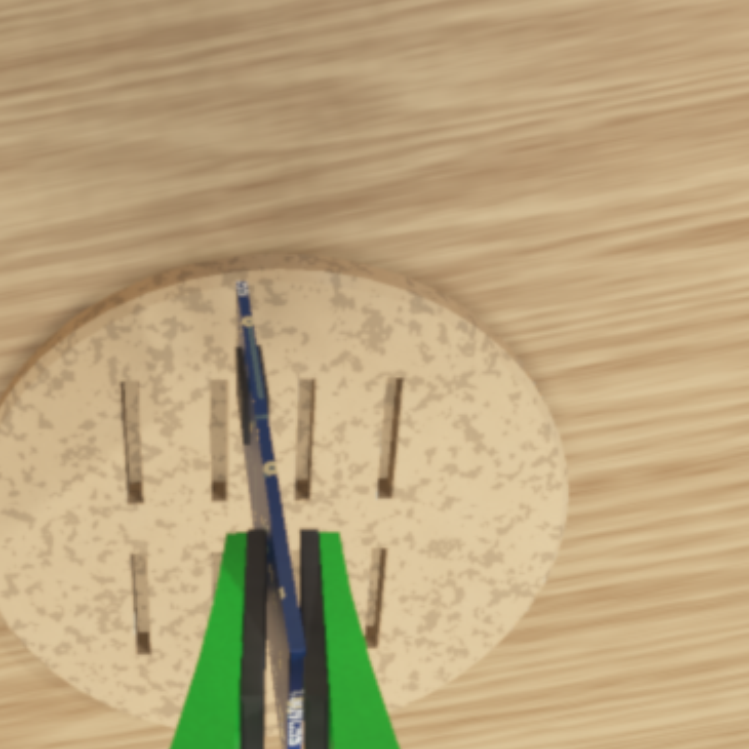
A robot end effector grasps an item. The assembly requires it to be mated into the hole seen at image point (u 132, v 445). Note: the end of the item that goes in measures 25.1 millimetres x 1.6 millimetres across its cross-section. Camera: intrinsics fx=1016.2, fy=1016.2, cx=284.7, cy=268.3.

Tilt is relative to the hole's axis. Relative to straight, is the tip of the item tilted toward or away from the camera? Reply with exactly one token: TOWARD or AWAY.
TOWARD
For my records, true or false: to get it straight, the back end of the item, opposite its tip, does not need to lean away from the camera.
True
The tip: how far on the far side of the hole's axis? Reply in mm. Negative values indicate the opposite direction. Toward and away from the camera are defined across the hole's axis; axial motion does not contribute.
-29.8
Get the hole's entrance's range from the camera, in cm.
18.1 cm
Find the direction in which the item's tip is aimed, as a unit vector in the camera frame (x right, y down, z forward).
[-0.12, -0.57, 0.81]
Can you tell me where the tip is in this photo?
(242, 348)
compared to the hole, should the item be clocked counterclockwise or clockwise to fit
clockwise
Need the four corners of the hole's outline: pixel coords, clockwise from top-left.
(120, 381), (137, 381), (143, 504), (127, 504)
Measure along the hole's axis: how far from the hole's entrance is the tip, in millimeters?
14.7 mm
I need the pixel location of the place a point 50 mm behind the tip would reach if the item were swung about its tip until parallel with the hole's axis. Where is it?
(253, 599)
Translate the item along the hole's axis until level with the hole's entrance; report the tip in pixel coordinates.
(240, 300)
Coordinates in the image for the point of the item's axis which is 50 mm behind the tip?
(283, 640)
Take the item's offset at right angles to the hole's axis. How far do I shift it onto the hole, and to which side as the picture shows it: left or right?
16.8 mm to the left
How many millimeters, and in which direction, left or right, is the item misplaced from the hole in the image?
16.8 mm, right
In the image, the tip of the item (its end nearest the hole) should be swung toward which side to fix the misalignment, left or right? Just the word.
right
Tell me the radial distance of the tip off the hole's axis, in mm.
34.2 mm
